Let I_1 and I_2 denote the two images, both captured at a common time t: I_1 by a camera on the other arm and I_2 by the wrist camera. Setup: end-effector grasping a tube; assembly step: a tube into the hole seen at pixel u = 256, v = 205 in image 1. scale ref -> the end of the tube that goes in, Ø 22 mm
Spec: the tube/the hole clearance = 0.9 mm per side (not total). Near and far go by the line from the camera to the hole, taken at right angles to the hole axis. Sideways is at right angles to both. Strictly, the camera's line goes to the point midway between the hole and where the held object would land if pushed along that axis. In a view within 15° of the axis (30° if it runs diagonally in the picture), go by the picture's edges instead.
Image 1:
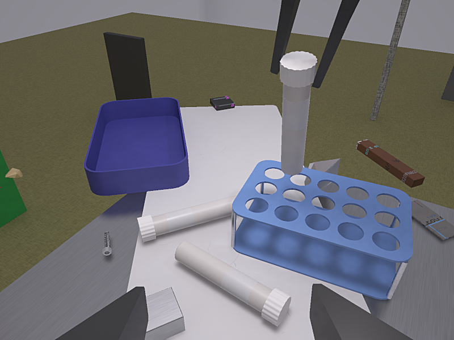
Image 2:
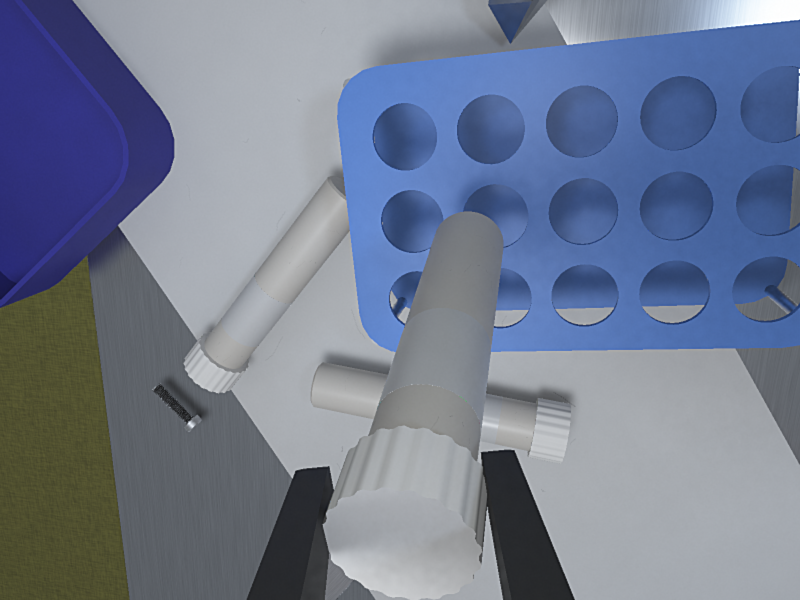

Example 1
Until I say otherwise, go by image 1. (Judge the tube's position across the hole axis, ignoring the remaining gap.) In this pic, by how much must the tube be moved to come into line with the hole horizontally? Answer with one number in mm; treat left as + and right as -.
+30.8 mm
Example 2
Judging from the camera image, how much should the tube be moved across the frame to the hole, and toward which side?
30.8 mm toward the left
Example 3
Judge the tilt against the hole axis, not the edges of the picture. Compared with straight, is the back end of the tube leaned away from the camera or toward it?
Toward the camera
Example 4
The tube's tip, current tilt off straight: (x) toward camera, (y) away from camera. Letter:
y
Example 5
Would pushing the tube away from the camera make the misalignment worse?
Yes
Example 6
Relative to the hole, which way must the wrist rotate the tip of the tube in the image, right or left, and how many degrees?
Left, 4 degrees
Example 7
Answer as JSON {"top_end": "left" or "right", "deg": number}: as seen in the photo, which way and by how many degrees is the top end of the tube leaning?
{"top_end": "left", "deg": 4}
